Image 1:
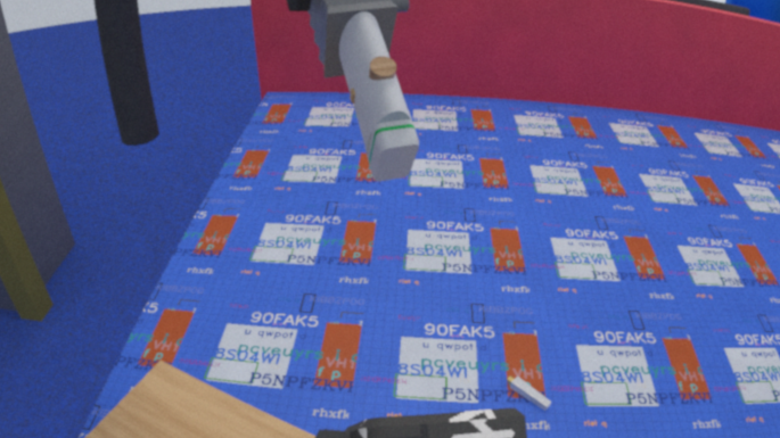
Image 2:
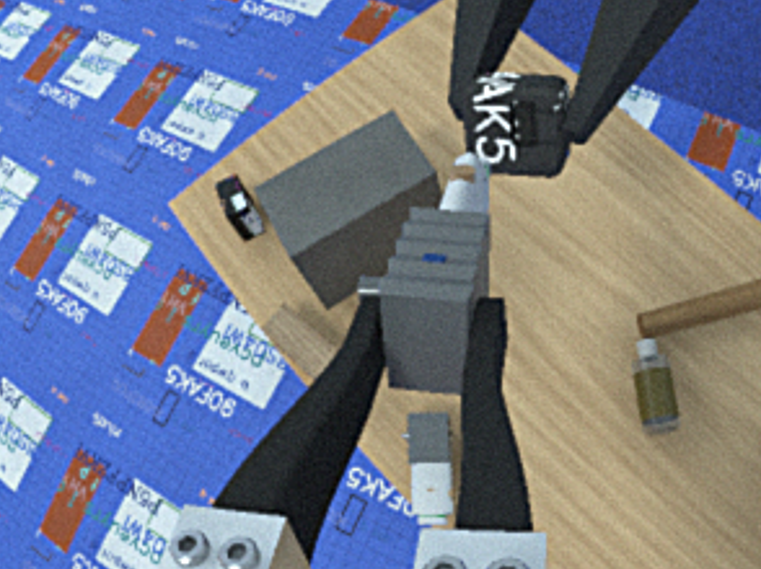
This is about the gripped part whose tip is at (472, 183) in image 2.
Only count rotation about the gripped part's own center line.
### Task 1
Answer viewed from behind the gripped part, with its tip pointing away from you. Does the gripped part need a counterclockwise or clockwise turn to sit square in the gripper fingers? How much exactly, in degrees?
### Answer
6° counterclockwise
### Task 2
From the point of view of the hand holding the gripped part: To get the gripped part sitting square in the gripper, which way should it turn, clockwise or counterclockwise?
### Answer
counterclockwise
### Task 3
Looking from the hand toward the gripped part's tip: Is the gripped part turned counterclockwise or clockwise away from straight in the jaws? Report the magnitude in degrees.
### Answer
6° clockwise
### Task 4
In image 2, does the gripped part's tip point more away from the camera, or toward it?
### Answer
away
